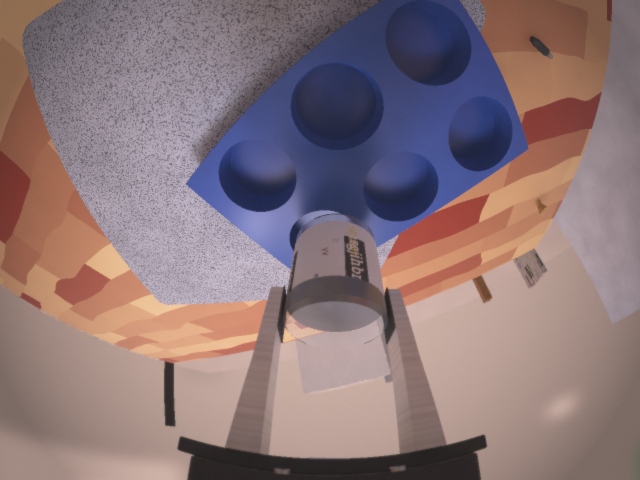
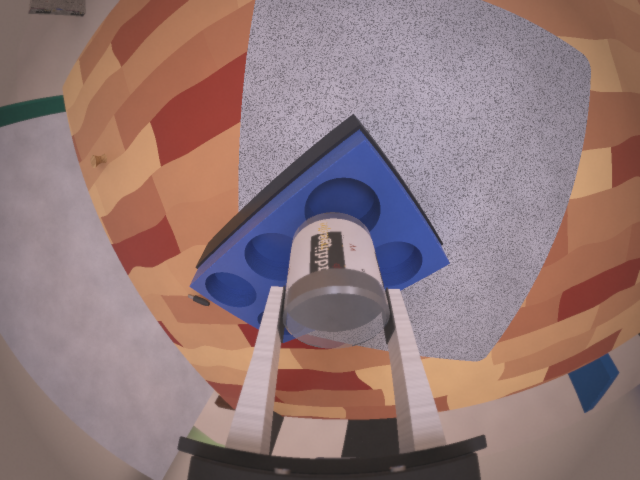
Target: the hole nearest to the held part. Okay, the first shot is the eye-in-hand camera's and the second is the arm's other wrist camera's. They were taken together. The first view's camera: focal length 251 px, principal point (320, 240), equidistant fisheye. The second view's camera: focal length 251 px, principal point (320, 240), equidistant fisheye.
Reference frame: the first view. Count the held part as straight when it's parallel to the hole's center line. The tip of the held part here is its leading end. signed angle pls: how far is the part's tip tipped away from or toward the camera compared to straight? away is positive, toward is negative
-2°
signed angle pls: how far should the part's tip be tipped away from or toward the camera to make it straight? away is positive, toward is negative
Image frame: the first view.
+2°
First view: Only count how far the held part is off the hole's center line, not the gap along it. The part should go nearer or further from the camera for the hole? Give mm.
Further, 12 mm.
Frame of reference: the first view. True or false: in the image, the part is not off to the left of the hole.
True
